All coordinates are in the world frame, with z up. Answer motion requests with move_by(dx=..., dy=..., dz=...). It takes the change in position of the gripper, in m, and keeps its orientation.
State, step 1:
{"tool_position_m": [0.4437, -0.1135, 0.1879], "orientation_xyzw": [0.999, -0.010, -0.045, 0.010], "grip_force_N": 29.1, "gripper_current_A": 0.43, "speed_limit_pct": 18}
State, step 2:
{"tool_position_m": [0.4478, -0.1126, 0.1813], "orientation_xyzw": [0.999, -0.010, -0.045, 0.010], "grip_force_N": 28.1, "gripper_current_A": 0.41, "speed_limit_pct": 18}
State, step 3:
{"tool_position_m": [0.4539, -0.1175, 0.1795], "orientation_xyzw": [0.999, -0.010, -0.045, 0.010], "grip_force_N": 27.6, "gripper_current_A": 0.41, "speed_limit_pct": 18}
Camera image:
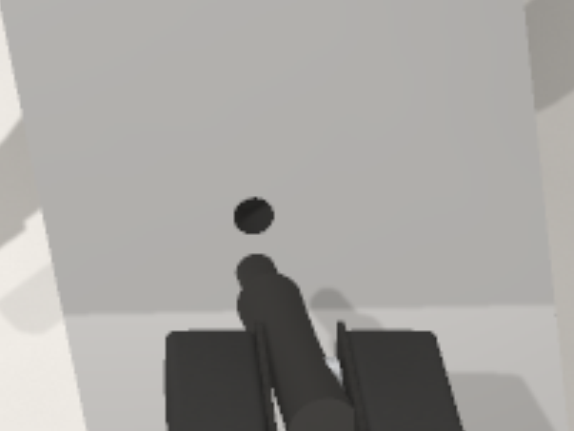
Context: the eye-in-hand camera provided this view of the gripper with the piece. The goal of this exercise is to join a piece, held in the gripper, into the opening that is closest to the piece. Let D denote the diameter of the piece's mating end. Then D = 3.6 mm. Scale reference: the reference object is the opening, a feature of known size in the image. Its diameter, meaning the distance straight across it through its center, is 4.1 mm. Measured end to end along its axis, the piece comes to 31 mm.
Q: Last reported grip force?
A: 27.6 N
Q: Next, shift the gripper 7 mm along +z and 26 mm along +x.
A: move_by(dx=0.0260, dy=0.0000, dz=0.0070)
